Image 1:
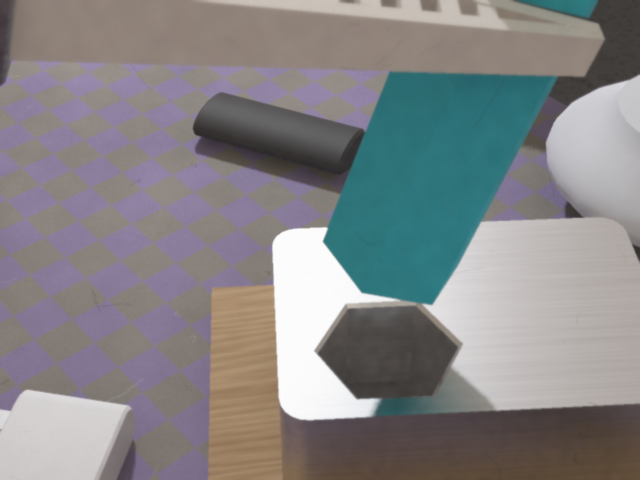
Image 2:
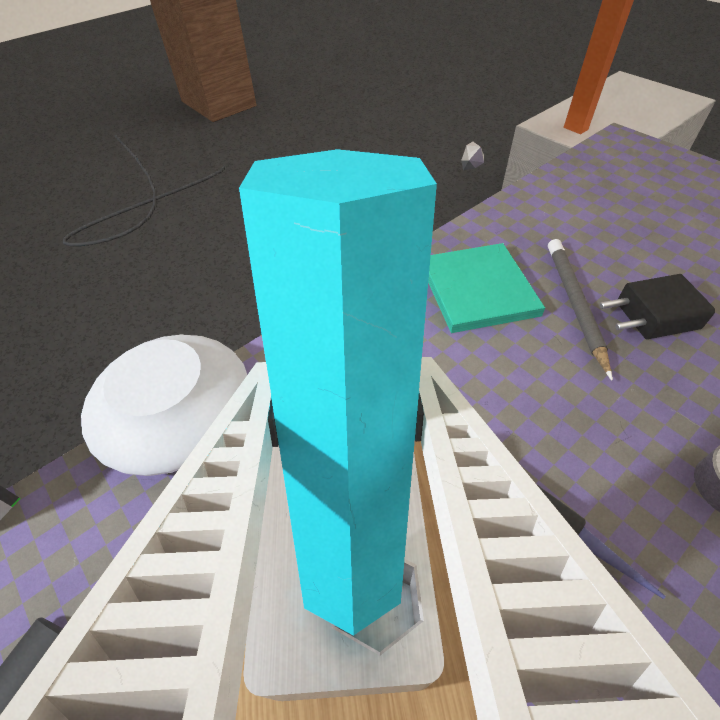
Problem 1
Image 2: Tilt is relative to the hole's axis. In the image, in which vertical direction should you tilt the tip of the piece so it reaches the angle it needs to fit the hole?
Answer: Up

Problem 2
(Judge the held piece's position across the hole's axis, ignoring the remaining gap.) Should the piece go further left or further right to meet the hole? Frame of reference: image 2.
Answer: right

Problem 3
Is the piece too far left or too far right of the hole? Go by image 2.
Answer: left

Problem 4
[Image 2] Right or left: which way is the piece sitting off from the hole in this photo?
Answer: left
